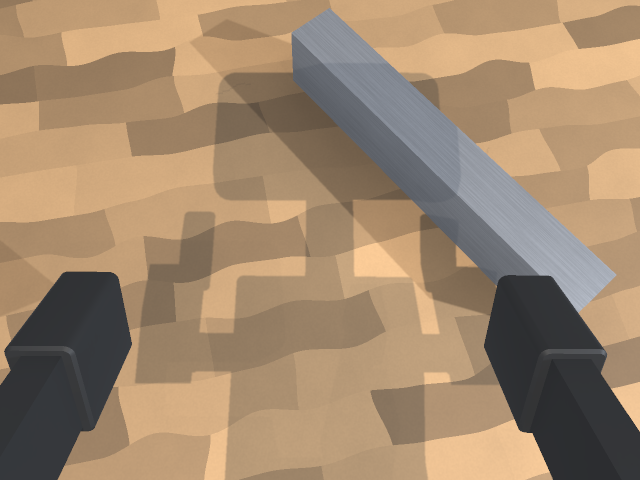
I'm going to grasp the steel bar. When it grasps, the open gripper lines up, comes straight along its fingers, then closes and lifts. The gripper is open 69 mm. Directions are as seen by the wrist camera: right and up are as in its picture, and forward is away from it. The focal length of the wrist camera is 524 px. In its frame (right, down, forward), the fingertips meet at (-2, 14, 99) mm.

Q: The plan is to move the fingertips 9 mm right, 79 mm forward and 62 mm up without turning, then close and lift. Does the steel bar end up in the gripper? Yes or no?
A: No

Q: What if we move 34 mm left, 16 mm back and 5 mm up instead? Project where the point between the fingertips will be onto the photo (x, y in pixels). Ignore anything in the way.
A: (92, 292)

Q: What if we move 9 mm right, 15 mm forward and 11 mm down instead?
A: (352, 352)

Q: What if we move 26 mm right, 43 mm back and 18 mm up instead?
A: (538, 197)

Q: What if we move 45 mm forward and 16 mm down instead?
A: (312, 347)
